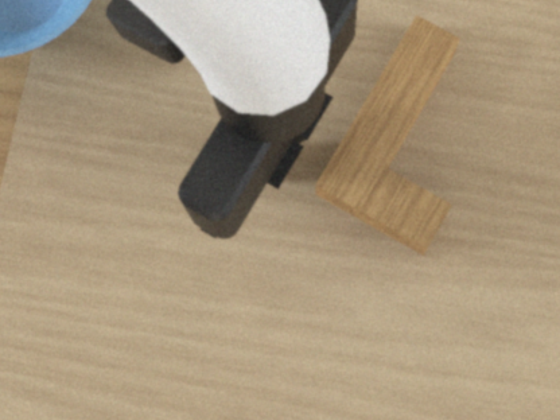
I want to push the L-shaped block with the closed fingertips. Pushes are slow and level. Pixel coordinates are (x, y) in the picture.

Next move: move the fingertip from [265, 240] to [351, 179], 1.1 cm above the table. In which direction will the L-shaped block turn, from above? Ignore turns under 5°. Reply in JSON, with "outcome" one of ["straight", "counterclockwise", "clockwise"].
{"outcome": "straight"}
